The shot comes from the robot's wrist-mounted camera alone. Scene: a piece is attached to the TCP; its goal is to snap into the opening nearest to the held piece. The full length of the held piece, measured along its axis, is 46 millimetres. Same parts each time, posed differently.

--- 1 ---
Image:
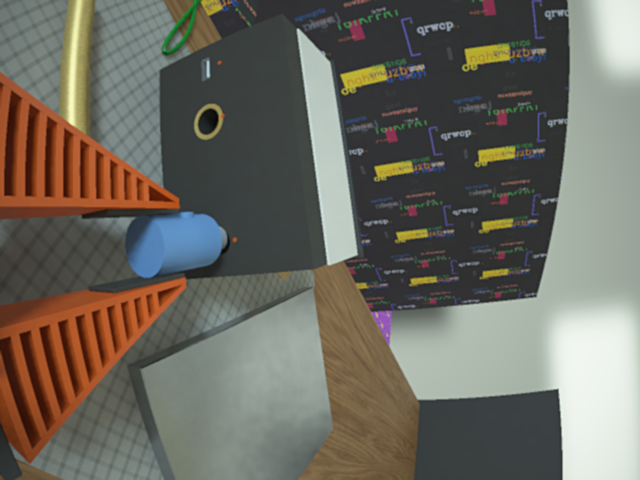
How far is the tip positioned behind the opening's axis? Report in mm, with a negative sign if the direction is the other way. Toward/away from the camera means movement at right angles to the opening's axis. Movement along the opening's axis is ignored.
+0.5

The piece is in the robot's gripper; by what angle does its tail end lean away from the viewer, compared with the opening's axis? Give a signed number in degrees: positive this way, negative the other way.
-1

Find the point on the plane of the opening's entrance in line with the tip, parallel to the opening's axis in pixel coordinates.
[218, 238]

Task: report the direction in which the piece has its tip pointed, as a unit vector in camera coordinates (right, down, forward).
[0.35, -0.07, 0.93]

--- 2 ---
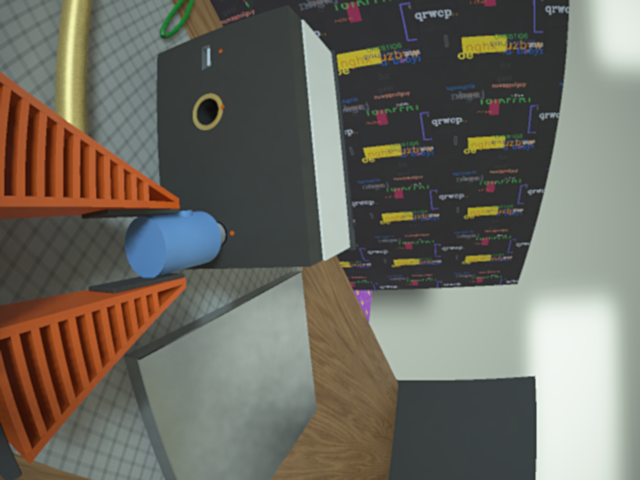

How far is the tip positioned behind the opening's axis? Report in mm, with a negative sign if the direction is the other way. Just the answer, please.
+0.2

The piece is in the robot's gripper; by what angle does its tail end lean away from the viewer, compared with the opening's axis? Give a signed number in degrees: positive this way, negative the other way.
0

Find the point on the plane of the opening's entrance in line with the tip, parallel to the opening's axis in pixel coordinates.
[216, 234]

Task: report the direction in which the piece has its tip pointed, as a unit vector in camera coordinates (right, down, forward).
[0.32, -0.11, 0.94]
